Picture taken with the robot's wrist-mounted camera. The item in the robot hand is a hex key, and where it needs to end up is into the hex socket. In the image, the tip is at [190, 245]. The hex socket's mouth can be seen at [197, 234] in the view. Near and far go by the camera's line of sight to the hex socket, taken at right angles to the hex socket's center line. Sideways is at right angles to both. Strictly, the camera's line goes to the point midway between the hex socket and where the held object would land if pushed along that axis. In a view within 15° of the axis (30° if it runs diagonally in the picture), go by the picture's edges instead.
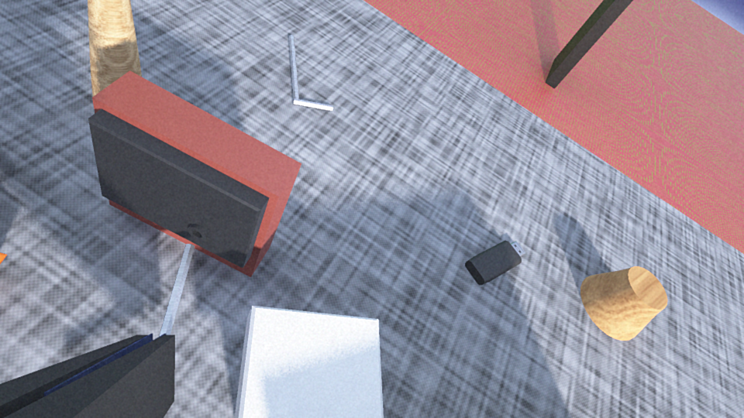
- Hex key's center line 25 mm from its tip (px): [169, 319]
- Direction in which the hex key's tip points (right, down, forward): [0.00, -0.81, 0.59]
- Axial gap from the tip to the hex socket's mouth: 3.5 mm
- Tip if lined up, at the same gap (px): [190, 242]
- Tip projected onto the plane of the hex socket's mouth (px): [196, 237]
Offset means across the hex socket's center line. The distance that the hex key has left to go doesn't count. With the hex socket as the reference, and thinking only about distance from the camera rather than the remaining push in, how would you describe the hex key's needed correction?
Closer to the camera
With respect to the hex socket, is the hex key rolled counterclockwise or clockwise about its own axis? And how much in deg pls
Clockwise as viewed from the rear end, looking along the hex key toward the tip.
Hard to tell from this view: somewhere between 3° clockwise and 44° counterclockwise. A closer look or another angle would help.
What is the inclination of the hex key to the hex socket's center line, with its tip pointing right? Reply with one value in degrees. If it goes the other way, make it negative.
-19
